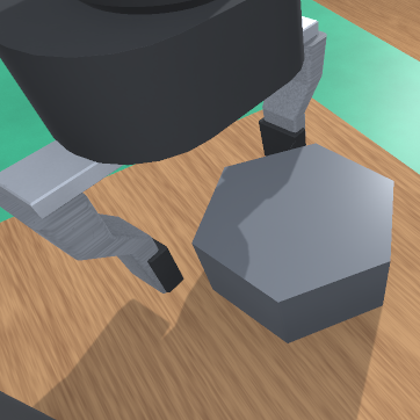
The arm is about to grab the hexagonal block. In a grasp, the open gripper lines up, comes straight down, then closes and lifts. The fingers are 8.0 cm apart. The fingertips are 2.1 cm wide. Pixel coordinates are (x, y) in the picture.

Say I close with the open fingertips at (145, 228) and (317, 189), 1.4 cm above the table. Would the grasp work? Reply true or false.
false
